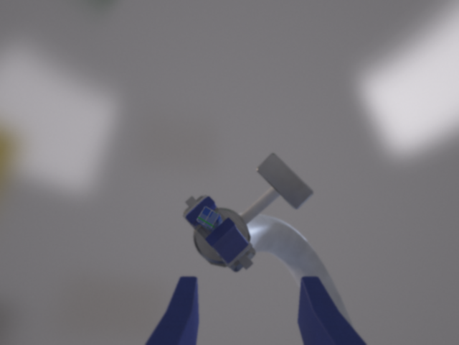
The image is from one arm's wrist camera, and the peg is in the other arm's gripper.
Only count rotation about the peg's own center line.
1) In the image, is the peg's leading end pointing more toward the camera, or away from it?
toward
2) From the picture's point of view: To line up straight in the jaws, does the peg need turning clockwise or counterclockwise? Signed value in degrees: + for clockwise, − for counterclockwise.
+17
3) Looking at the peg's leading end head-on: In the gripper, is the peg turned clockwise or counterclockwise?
counterclockwise
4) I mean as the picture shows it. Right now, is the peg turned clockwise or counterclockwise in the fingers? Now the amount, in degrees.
counterclockwise, 17°
